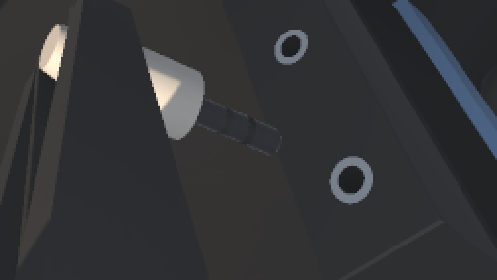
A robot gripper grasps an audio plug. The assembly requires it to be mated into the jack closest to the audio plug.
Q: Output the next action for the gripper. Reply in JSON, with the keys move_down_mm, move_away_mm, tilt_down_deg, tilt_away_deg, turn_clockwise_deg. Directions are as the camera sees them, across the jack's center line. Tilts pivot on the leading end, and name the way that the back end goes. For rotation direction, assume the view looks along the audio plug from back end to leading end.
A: {"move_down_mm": -2.2, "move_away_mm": -0.5, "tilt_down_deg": -13, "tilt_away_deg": -15, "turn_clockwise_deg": 0}
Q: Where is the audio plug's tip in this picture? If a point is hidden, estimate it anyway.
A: (275, 143)
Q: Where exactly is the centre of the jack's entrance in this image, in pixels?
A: (351, 179)
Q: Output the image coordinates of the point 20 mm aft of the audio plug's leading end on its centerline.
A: (146, 87)
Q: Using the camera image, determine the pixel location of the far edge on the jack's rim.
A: (341, 172)
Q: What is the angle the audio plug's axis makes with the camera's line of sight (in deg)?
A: 59.6
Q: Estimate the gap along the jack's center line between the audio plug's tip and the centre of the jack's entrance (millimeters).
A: 15.2
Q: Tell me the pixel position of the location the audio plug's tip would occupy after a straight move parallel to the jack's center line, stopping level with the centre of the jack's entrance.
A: (340, 191)
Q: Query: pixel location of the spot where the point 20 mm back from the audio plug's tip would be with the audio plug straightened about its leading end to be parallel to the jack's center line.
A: (179, 71)
